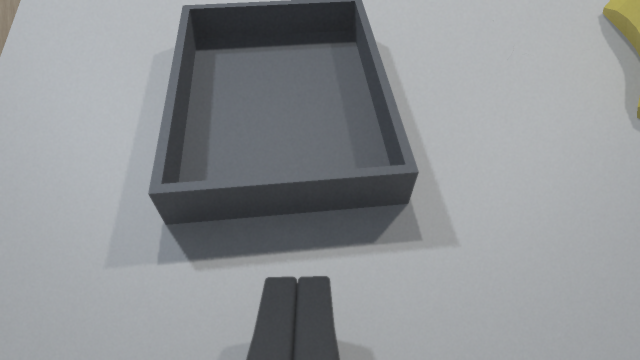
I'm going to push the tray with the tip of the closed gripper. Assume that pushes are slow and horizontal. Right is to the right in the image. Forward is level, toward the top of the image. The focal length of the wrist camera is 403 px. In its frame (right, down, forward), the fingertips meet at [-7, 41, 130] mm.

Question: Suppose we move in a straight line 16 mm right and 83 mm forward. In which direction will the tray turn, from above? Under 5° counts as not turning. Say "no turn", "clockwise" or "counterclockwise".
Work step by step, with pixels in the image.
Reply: The push goes from [298, 307] to [339, 123].
In the image, it goes mostly up.
The center of mass is at [280, 97].
The push's line passes right of the center of mass.
Pushing up, right of the center of mass, turns it counterclockwise.
Answer: counterclockwise

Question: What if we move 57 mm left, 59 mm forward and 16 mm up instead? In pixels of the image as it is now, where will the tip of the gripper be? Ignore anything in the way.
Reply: [150, 137]
